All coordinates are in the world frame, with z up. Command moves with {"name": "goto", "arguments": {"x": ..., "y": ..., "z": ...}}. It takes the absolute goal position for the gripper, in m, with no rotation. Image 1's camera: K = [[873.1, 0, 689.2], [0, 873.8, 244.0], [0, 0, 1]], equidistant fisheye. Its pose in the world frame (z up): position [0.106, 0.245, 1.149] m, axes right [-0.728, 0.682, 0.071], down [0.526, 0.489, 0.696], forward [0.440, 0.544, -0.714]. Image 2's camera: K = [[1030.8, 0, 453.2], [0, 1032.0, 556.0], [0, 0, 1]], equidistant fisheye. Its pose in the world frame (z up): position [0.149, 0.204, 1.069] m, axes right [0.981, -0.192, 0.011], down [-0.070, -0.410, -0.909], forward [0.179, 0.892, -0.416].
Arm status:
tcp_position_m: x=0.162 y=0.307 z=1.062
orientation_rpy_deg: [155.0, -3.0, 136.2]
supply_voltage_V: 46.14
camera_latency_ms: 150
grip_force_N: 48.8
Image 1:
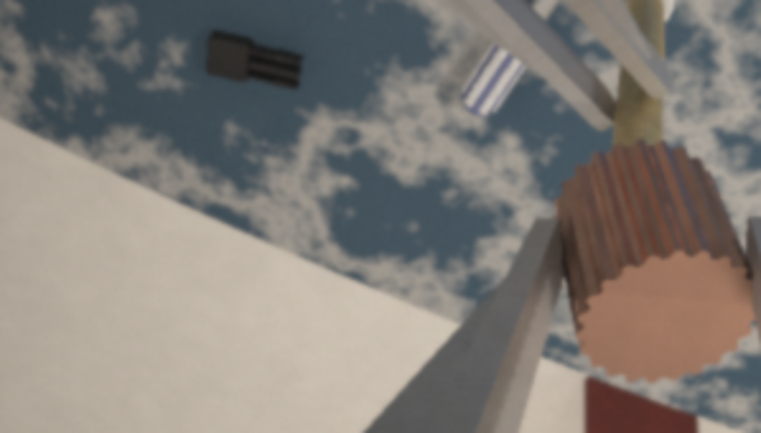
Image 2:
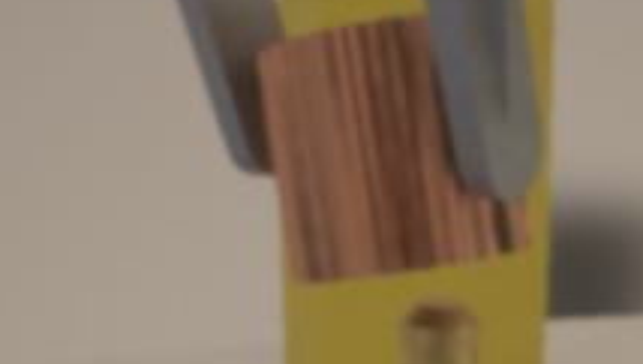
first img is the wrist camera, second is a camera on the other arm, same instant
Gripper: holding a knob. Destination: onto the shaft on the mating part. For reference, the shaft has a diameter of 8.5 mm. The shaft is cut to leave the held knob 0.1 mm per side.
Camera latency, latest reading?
150 ms

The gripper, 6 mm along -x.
{"name": "goto", "arguments": {"x": 0.156, "y": 0.307, "z": 1.062}}
